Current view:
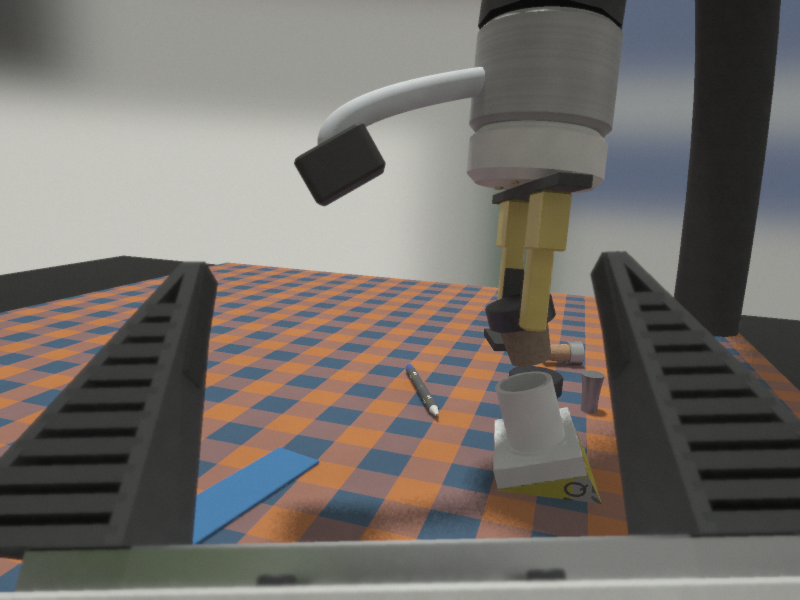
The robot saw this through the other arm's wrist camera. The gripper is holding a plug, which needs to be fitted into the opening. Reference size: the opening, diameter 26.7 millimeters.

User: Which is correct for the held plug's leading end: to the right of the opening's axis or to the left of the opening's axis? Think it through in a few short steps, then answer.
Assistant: Leading end at (531, 359), opening at (523, 382)
Gap along the axis ≈ 12.0 mm
Pushed straight in, it lands at (535, 379)
Its miss has a component of 13.1 px right
Scale that way ≈ 1.82 px/mm
Offset = 13.1 / 1.82 = 7.2 mm
Final answer: Right
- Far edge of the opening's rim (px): (521, 374)
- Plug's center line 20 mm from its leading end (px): (523, 325)
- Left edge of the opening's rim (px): (499, 386)
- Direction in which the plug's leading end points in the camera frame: [0.26, 0.95, 0.16]
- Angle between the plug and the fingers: 20°
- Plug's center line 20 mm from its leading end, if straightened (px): (523, 325)
